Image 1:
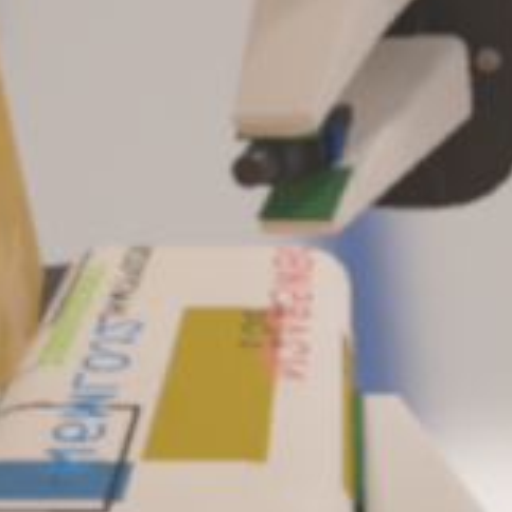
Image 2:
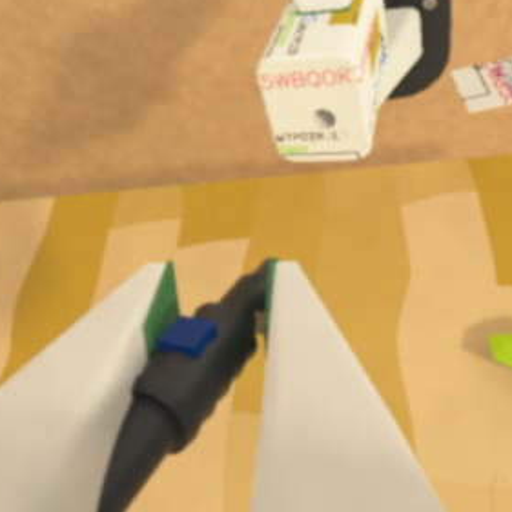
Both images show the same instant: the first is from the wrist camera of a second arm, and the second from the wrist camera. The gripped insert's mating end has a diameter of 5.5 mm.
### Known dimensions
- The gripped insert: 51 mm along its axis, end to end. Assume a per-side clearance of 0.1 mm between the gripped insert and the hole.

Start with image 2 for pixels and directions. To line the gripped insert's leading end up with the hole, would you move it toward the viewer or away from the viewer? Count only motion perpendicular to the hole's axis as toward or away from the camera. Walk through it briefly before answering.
Image 2: leading end at (275, 270), hole at (323, 119)
Image 1: leading end at (246, 171), hole at (194, 327)
Let g be the gap along the axis, d the offset away from image 2's camera, and s the offset to the right in image 2
s ≈ -0.9 mm
In image 2 it looks 27.6 mm out along the axis: 0.59 g + 0.8 d = 27.6
In image 1 it looks 25.0 mm out along the axis: 0.51 g - 0.54 d + 0.67 s = 25.0
Solving: g = 48.7 mm, d = -1.4 mm
Final answer: away
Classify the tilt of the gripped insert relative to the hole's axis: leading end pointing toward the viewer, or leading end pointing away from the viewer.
away
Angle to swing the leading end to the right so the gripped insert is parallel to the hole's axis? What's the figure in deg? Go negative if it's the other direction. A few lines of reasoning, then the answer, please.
Leading end at (275, 270)
30 mm back along its center line: (179, 388)
If it were straight, that would be at (226, 435)
The difference has a component of 57.2 px to the left
At about 7.39 px/mm, that's 57.2 / 7.39 = 7.7 mm
Its tail end leans asin(7.7 / 30) = 15° that way, so its leading end points to the right
Final answer: -15
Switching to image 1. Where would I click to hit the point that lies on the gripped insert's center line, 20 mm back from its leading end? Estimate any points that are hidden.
(290, 149)
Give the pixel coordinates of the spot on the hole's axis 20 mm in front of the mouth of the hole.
(214, 249)
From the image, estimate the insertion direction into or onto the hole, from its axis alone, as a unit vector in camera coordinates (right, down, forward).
[-0.02, 0.47, -0.88]
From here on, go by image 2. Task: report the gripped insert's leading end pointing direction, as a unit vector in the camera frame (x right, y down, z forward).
[0.38, -0.41, 0.83]
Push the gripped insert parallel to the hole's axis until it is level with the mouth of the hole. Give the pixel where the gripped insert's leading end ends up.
(321, 113)
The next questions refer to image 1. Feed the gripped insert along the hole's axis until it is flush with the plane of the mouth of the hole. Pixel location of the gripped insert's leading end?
(210, 329)
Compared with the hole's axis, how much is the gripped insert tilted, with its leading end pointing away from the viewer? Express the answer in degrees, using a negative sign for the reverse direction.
-5
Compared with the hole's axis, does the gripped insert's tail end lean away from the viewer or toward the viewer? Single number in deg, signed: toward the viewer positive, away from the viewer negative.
-5
